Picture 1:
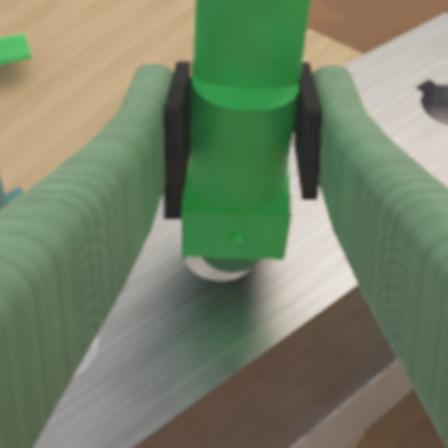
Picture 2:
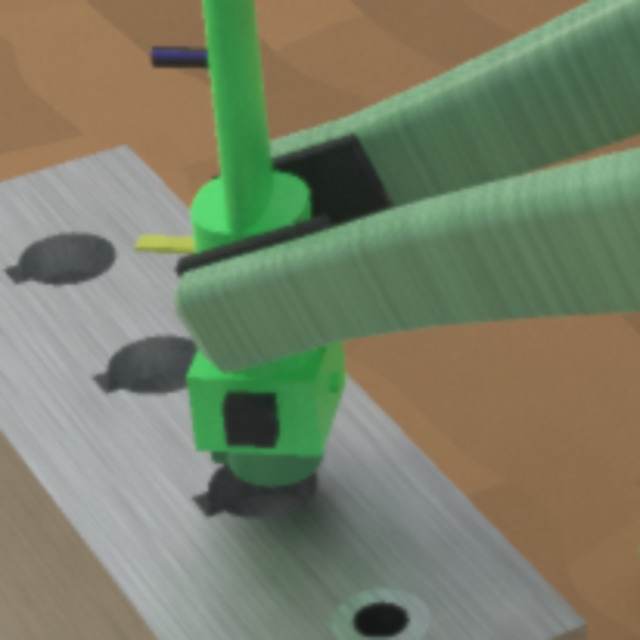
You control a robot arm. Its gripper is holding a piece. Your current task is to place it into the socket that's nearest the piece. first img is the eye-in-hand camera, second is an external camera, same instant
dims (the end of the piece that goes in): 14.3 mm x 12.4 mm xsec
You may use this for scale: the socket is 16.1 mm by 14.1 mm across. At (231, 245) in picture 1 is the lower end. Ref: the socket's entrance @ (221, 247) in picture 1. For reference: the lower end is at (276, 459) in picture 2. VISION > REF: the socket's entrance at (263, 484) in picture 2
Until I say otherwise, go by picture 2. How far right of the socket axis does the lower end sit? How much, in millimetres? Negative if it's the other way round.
2.0
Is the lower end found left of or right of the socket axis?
right
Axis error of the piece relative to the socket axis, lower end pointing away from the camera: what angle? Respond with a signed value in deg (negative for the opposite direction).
-2
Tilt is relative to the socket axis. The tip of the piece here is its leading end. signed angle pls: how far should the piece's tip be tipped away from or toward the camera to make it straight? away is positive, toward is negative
+2°
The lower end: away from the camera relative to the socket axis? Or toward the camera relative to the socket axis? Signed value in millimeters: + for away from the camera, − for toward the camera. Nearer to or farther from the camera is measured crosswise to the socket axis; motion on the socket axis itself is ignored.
1.3
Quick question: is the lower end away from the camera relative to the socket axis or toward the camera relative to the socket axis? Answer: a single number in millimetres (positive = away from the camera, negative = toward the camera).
1.3
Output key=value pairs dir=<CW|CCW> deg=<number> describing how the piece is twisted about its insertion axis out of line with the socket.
dir=CW deg=38
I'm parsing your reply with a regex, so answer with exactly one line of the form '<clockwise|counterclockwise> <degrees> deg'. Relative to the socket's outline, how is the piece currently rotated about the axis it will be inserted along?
clockwise 38 deg
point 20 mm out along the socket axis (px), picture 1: (223, 171)
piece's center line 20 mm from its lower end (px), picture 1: (238, 166)
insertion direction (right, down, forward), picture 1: [-0.06, 0.73, 0.68]
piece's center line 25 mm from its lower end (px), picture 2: (259, 294)
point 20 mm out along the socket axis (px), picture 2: (251, 357)
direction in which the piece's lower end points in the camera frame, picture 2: [0.04, 0.85, 0.52]
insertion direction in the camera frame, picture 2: [0.02, 0.84, 0.55]
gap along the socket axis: 2.8 mm
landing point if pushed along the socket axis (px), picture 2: (278, 477)
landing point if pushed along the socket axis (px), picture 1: (231, 254)
